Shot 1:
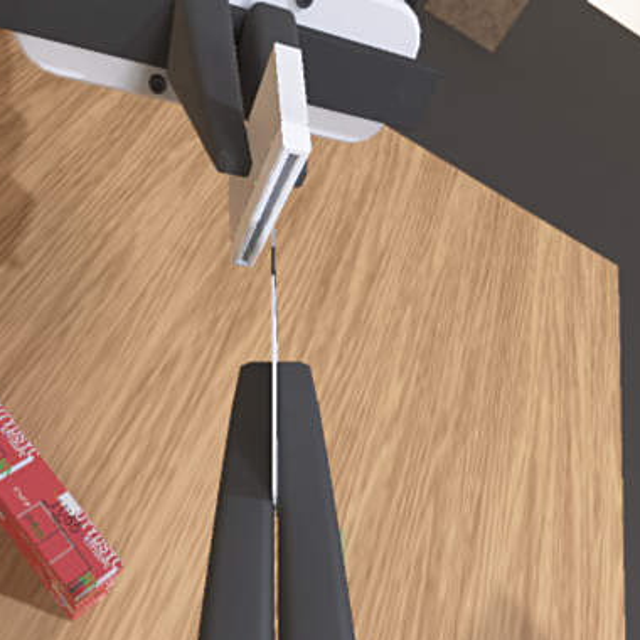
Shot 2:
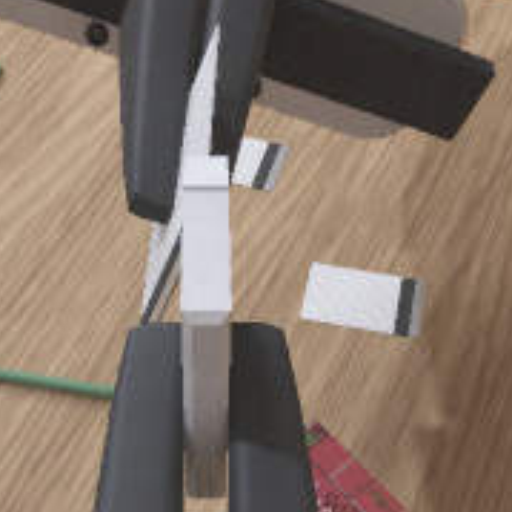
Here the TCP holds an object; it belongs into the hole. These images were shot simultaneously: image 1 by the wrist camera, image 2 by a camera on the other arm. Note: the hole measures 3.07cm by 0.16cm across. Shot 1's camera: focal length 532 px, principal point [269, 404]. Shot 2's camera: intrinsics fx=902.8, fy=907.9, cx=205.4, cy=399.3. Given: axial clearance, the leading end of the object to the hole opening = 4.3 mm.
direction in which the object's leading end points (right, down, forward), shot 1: [0.00, -0.94, 0.33]
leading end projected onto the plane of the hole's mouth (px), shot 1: [273, 256]
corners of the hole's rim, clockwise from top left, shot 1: [289, 154], [298, 156], [247, 263], [240, 262]
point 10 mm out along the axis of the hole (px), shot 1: [268, 261]
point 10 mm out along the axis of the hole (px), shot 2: [205, 212]
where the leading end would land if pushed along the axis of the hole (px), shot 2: [164, 329]
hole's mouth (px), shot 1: [265, 216]
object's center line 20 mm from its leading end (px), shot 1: [274, 361]
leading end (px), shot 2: [165, 305]

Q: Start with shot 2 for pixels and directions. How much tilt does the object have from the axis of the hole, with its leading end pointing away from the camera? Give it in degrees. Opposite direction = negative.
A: -1
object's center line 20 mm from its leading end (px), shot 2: [176, 210]
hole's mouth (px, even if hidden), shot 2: [205, 266]

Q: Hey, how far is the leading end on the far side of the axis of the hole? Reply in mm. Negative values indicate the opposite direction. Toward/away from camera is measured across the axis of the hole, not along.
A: 12

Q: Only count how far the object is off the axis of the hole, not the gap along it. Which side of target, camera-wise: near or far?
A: Far.
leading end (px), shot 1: [274, 274]

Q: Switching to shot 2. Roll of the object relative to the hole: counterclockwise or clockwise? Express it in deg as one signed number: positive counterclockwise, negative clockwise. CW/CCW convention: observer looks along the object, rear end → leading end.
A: 20
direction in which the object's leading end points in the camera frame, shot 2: [-0.05, 0.78, -0.62]

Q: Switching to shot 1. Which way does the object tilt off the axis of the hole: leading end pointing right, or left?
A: right

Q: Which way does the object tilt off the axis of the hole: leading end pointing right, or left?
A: right
